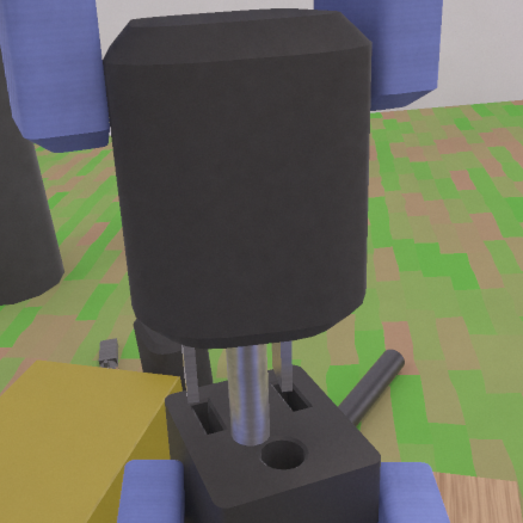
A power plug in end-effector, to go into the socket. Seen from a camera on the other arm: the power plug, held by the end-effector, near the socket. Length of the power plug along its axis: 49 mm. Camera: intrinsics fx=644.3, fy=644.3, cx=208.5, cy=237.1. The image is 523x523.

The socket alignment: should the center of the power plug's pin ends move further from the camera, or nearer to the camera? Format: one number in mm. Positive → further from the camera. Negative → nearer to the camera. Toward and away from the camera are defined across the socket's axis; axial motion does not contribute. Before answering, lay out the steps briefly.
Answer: Tip at x=243, y=408, socket at x=264, y=425
Gap along the axis ≈ 3.6 mm
Pushed straight in, it lands at x=244, y=430
Its miss has a component of 5.0 px nearer to the camera
Scale that way ≈ 4.71 px/mm
Offset = 5.0 / 4.71 = 1.1 mm
=> 1.1
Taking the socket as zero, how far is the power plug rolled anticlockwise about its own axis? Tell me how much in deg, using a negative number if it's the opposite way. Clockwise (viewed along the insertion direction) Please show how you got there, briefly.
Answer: Across its tip, its midline runs from x=189, y=414 to x=296, y=401
Matched to the socket, that would run from x=191, y=421 to x=292, y=395
So it's rolled about 13° clockwise
=> -13
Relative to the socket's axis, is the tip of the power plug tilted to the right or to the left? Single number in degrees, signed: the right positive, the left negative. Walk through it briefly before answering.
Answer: Tip at x=243, y=408
30 mm back along its center line: x=231, y=188
If it were straight, that would be at x=232, y=188
The difference has a component of 1.9 px to the left
At about 8.71 px/mm, that's 1.9 / 8.71 = 0.2 mm
Its tail end leans asin(0.2 / 30) = 0° that way
=> 0
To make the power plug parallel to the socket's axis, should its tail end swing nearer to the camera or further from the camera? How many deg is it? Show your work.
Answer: If it were straight, the power plug would be seen about 54° from end-on
It's seen about 54° from end-on
Its tail end leans 54 - 54 = 0°
=> 0 degrees
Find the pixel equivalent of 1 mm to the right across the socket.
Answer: 7.5
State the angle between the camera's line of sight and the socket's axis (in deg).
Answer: 53 degrees
